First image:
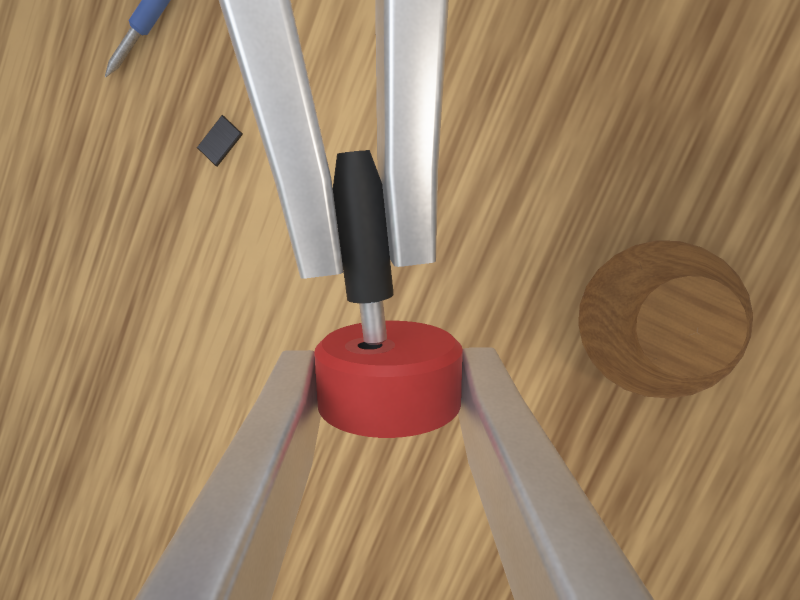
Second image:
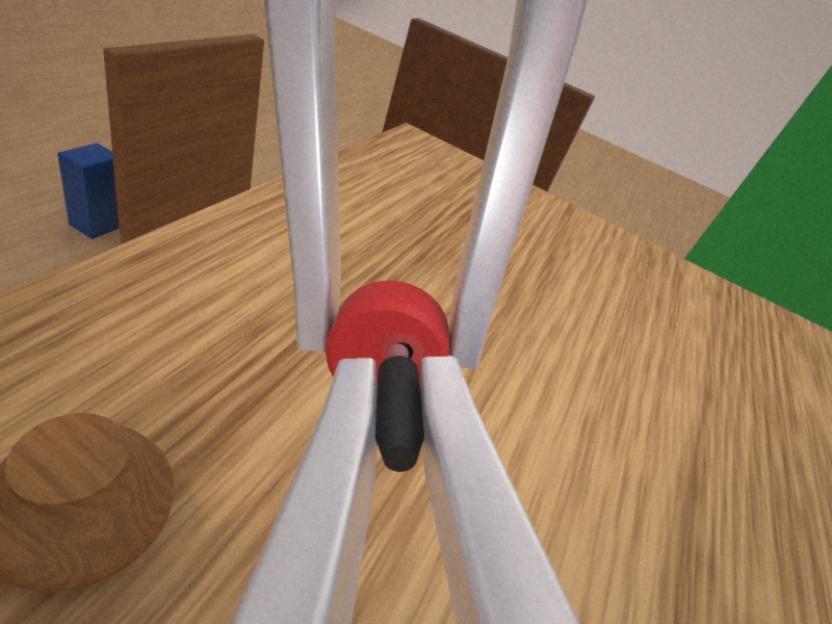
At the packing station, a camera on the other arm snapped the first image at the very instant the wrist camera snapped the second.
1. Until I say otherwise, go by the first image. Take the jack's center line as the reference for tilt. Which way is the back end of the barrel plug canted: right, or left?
It's canted left.

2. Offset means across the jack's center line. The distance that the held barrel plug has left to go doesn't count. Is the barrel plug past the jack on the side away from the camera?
No

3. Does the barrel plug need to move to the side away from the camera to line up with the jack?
Yes

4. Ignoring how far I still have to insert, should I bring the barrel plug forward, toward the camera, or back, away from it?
I should bring it back.

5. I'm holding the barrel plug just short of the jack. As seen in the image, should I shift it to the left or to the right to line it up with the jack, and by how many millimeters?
To the left, 1.3 mm
